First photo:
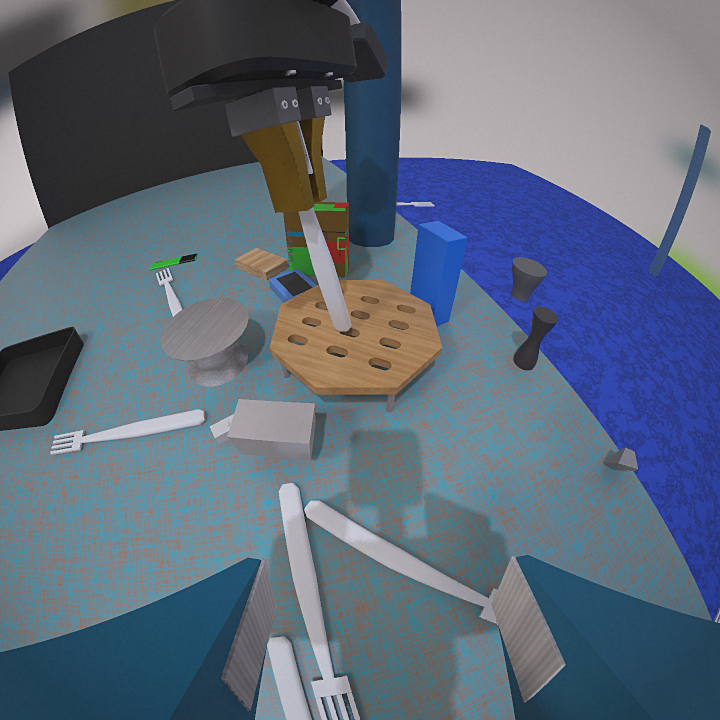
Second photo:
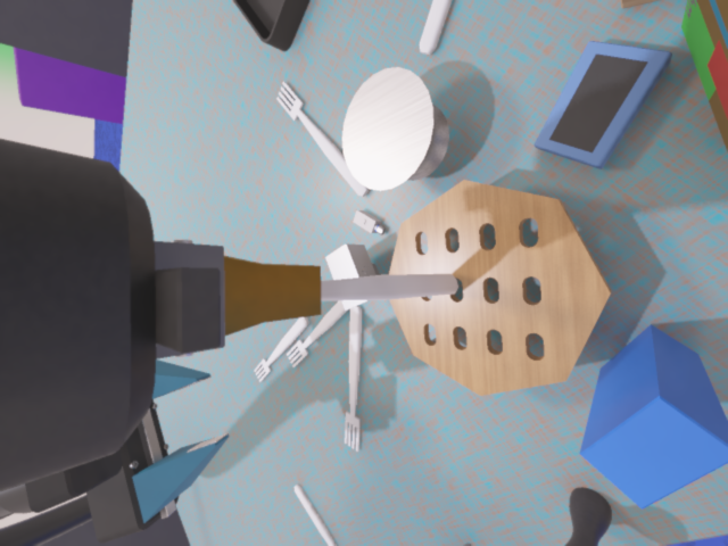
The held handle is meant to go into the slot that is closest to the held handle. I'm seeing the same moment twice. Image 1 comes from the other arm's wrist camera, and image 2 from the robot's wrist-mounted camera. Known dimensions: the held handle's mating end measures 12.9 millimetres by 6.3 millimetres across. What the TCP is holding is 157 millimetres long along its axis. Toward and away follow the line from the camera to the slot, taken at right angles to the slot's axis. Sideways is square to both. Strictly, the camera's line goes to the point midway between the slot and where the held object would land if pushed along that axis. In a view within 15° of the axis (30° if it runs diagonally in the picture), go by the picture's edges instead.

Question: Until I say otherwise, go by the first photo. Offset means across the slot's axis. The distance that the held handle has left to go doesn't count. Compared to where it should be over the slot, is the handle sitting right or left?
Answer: left

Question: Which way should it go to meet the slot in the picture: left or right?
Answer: Right

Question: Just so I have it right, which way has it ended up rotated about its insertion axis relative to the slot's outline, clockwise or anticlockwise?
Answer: Anticlockwise

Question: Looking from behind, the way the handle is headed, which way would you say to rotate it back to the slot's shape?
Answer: Clockwise.

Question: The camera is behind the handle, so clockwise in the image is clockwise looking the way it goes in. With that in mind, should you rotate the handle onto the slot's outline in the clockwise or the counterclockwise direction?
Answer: Rotate it in the clockwise direction.

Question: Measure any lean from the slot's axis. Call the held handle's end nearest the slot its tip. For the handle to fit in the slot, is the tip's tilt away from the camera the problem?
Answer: Yes

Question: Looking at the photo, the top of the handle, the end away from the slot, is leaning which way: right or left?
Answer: left

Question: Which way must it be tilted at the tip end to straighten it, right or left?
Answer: left

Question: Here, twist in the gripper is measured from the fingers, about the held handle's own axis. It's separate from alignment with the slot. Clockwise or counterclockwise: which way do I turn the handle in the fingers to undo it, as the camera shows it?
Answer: clockwise

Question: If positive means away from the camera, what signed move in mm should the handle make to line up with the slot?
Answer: -1.7 mm

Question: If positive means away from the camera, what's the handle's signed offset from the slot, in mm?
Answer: +1.7 mm

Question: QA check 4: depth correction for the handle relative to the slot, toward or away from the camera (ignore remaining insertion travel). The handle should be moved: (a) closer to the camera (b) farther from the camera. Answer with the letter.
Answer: a
